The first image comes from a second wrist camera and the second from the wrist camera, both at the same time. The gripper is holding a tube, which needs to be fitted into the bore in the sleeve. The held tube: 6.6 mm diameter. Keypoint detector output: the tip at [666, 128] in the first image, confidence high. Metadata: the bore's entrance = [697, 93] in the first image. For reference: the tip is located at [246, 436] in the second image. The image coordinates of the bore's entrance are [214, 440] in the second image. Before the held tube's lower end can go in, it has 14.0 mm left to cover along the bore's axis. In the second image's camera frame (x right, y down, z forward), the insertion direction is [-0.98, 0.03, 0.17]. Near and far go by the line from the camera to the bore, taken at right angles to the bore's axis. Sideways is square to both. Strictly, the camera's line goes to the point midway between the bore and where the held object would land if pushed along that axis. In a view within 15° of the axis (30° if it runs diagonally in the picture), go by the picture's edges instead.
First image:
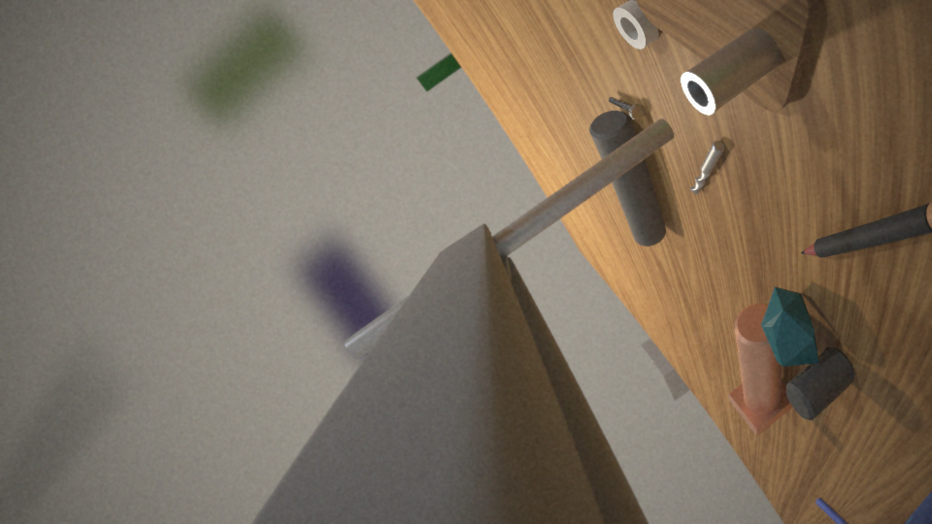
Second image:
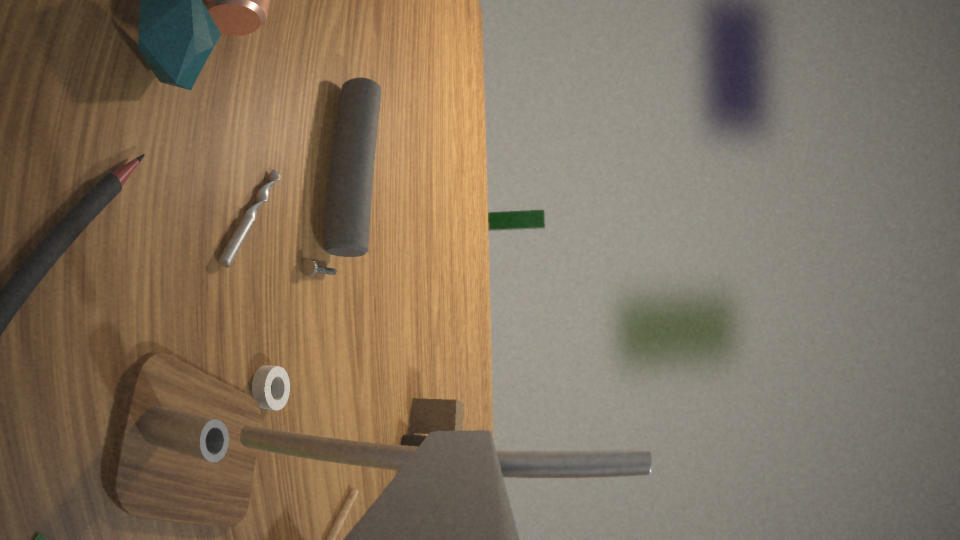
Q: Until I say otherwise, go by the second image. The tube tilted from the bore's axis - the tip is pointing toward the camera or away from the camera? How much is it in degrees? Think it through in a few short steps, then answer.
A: If it were straight, the tube would be seen about 51° from end-on
It's seen about 51° from end-on
Its back end leans 51 - 51 = 0°
So: 0 degrees
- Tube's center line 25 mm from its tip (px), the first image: [597, 177]
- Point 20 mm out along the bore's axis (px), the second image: [263, 451]
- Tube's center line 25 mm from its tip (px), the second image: [317, 448]
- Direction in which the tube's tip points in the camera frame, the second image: [-0.98, 0.03, 0.17]
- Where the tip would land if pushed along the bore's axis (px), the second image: [213, 429]
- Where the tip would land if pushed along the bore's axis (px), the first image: [700, 104]
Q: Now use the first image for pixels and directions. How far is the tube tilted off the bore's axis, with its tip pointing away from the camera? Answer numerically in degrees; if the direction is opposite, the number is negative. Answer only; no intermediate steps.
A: 0
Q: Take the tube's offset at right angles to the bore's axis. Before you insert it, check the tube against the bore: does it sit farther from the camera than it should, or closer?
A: Farther
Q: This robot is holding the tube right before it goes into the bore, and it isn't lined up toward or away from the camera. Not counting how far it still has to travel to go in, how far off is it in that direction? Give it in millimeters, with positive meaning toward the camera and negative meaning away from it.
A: -2.2 mm
